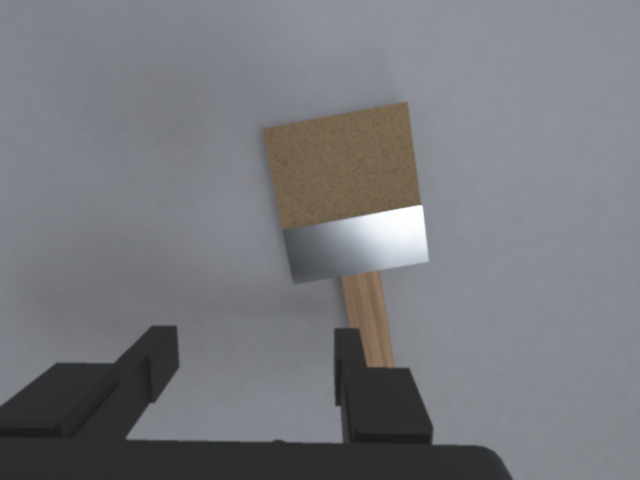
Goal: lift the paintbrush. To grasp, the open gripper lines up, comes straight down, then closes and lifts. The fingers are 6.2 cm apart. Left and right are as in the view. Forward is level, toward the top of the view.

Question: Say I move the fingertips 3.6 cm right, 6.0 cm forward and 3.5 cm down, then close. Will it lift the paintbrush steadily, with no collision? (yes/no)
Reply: no

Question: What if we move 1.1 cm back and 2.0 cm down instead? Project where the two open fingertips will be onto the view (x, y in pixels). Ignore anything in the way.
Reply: (196, 348) and (332, 350)

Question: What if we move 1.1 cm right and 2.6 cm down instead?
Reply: (223, 319) and (357, 321)
